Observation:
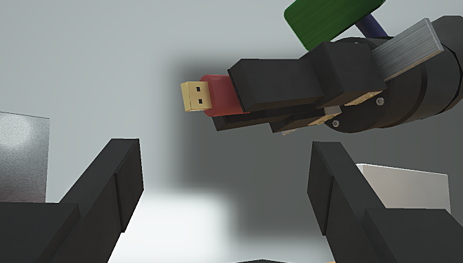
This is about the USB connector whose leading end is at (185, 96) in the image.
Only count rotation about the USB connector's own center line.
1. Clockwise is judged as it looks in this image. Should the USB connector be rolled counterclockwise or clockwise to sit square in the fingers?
Counterclockwise
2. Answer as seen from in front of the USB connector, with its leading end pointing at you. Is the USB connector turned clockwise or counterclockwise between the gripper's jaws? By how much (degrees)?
14° clockwise
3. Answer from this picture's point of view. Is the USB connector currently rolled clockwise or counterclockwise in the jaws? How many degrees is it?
14° clockwise
